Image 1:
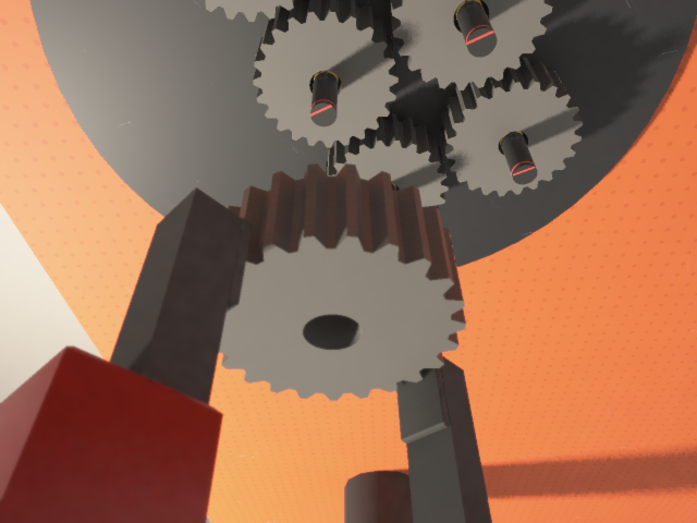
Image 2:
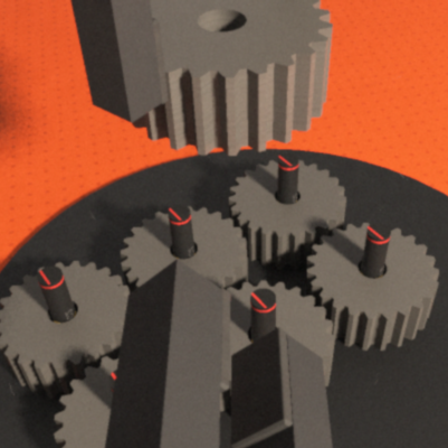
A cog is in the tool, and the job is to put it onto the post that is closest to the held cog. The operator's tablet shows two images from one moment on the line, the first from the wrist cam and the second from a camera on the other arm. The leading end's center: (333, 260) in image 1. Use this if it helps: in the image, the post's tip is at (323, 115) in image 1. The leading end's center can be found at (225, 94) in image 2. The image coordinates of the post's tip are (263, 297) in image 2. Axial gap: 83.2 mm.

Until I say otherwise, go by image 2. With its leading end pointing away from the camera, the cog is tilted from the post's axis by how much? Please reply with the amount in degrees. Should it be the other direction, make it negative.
-1
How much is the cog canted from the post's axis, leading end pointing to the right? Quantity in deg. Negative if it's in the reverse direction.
-1
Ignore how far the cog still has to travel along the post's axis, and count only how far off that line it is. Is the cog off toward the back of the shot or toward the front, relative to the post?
Toward the back
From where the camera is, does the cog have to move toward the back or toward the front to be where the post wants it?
front
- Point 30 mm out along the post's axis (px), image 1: (320, 163)
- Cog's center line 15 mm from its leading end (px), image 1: (332, 309)
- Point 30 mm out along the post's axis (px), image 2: (263, 240)
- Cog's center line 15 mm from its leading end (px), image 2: (223, 43)
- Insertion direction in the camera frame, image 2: [0.02, 0.67, 0.74]
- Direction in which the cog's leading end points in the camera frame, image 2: [0.01, 0.69, 0.73]
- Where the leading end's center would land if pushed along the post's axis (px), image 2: (235, 290)
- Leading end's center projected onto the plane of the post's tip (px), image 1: (338, 90)
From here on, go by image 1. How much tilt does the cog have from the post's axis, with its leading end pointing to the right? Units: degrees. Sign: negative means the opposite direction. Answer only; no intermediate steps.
-1
